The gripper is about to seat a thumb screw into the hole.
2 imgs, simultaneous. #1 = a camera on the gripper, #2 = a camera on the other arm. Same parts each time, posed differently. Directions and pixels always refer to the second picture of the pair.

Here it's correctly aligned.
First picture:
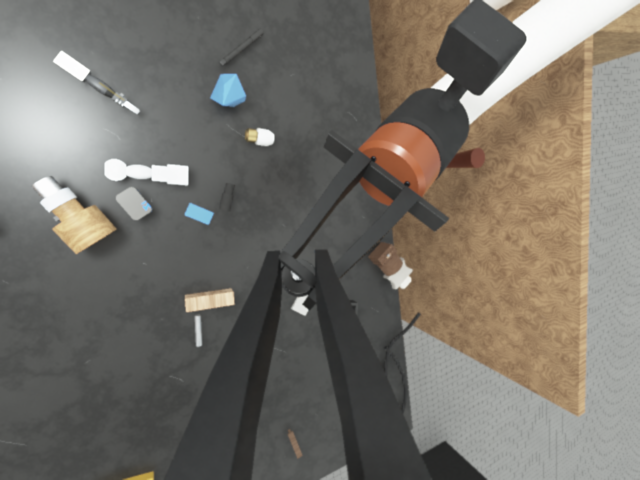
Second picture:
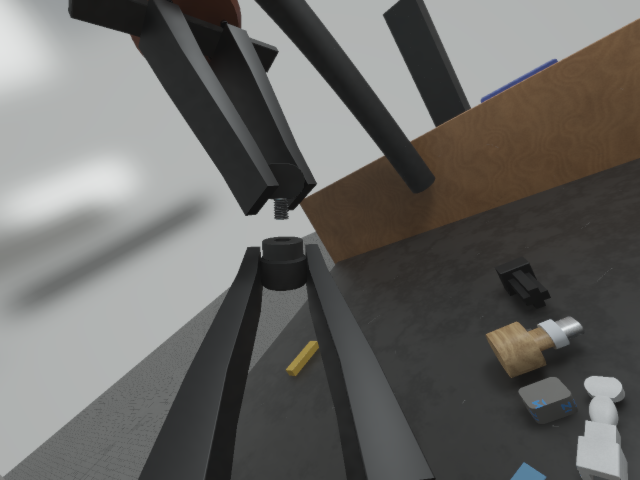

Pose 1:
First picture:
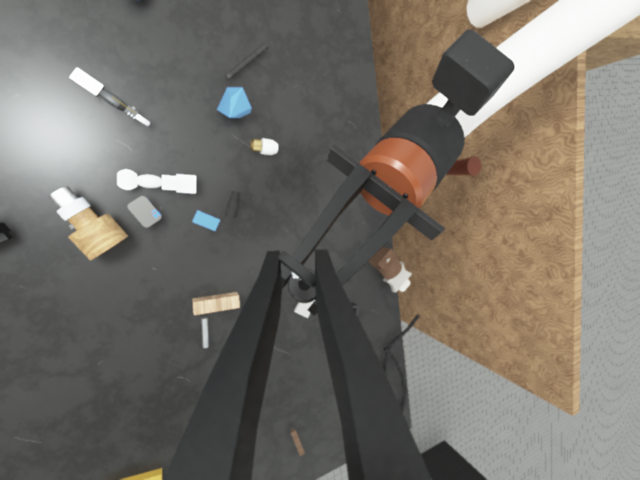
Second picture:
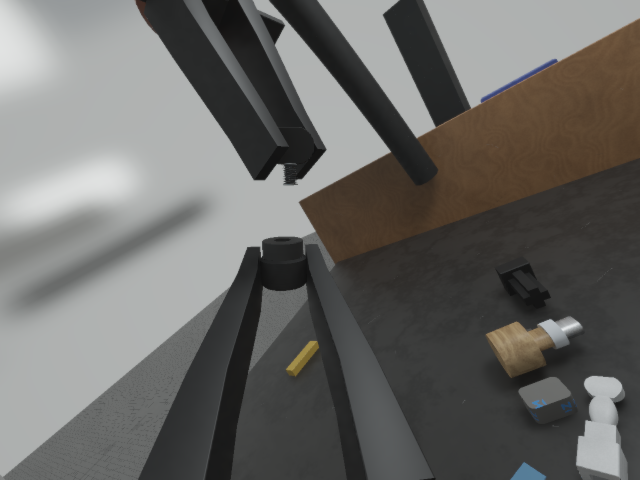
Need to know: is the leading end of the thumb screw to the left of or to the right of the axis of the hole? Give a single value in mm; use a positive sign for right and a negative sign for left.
5.2
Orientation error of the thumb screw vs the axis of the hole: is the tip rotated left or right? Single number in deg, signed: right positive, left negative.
0.0
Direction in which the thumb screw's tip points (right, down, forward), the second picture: [0.02, 0.98, 0.19]

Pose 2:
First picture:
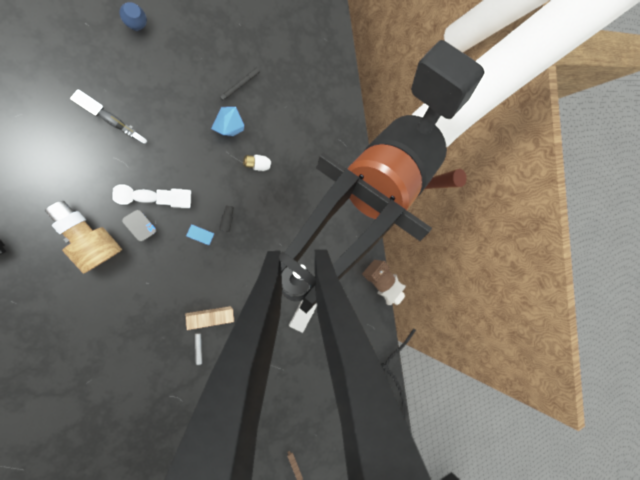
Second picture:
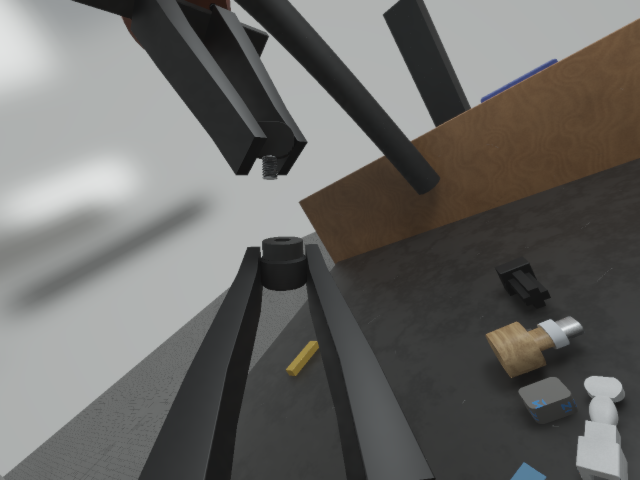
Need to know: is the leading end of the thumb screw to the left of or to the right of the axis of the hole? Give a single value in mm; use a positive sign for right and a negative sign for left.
-4.8
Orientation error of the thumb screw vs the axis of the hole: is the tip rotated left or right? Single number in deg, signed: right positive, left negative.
-1.6
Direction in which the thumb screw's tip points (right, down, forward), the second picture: [0.01, 1.00, 0.04]

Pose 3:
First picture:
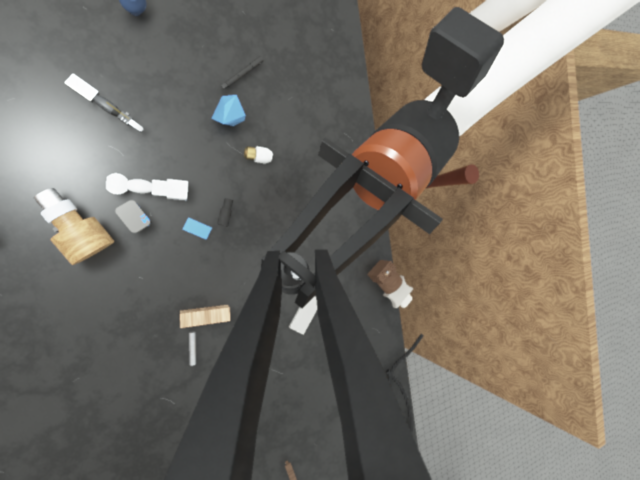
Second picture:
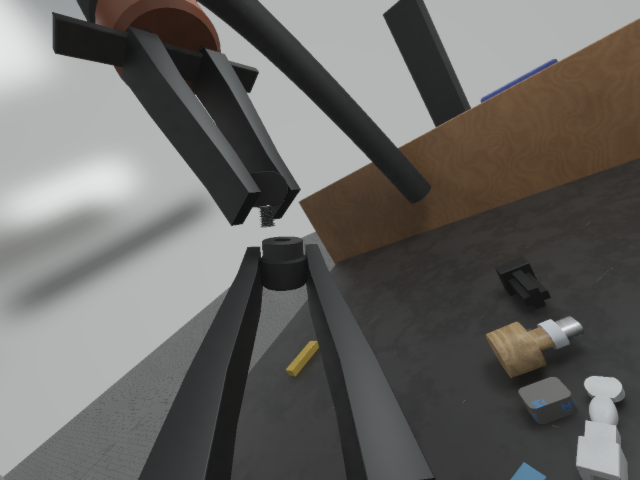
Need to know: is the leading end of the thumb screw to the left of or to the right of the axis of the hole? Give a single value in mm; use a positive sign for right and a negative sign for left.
-7.1
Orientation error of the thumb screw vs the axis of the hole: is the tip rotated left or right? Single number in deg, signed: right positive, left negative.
4.3
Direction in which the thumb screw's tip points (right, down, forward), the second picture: [0.11, 0.99, 0.12]

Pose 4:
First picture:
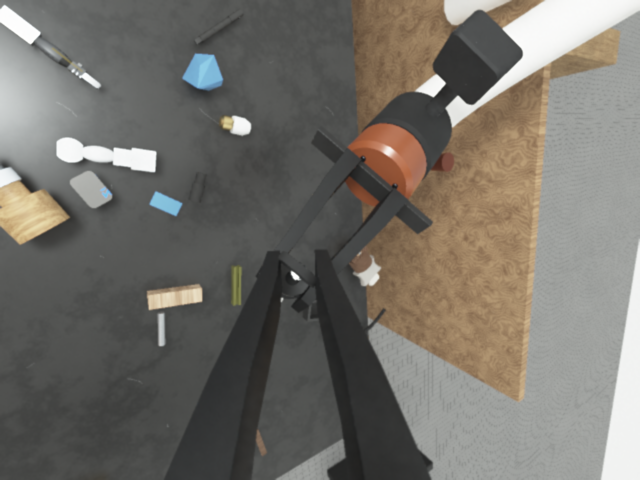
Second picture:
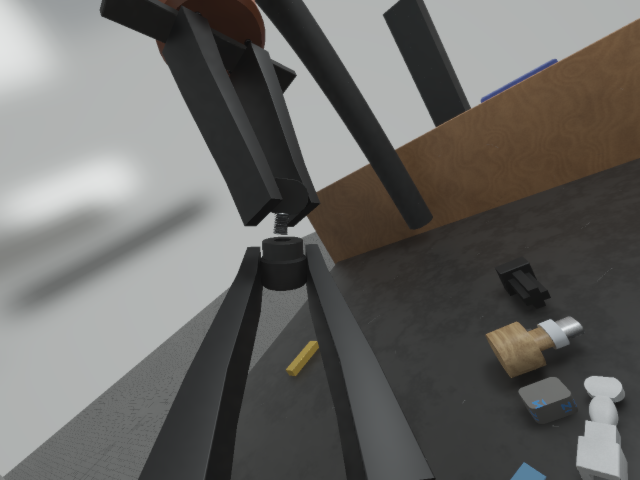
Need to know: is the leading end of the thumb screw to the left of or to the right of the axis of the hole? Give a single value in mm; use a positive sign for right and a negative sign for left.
-0.9
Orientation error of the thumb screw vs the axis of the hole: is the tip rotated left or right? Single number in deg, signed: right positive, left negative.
-7.3
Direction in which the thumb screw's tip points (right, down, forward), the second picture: [-0.10, 0.99, 0.11]
